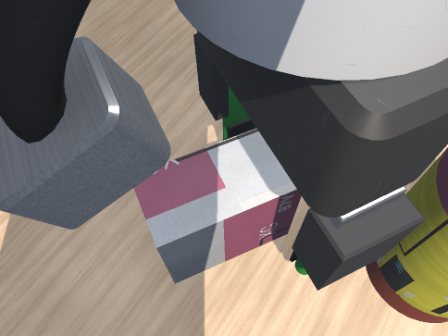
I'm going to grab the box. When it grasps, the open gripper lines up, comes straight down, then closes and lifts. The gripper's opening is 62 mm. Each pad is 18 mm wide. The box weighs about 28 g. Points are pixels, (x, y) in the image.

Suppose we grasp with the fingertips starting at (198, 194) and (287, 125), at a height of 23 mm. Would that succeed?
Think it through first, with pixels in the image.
Way in: a finger hits the box at (204, 177).
Answer: No.
